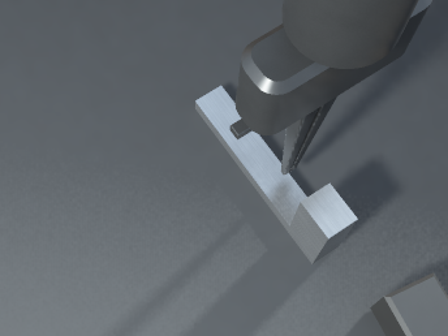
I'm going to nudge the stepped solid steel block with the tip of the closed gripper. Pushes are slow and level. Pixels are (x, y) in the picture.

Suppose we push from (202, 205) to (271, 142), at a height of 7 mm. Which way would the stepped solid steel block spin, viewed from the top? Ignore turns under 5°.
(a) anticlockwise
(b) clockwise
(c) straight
b
